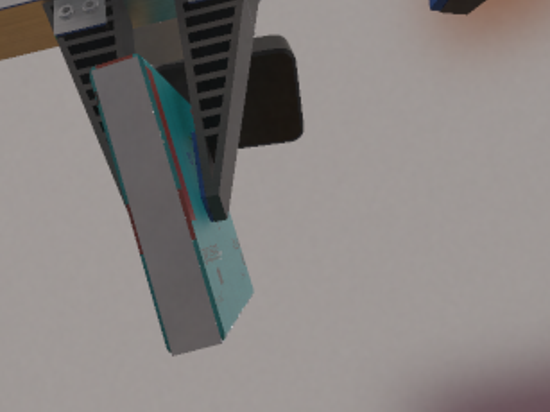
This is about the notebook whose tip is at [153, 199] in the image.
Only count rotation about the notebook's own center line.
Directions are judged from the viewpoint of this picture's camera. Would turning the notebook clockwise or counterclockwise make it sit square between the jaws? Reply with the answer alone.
Clockwise
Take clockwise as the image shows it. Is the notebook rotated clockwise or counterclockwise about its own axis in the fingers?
Counterclockwise
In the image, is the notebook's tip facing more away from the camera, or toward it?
Toward
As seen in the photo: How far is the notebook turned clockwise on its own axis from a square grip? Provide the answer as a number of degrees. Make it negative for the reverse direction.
-5
